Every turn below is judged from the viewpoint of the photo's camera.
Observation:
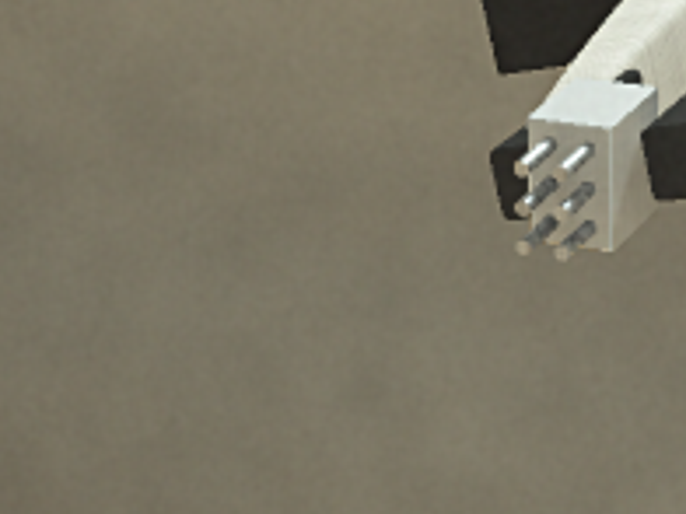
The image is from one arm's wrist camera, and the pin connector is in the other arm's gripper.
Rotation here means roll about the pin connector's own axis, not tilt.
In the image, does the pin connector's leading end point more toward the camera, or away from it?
Toward

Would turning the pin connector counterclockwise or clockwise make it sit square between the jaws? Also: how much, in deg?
Counterclockwise, 13.3 deg

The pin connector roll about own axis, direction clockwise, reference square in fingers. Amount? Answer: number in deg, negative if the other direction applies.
13.3
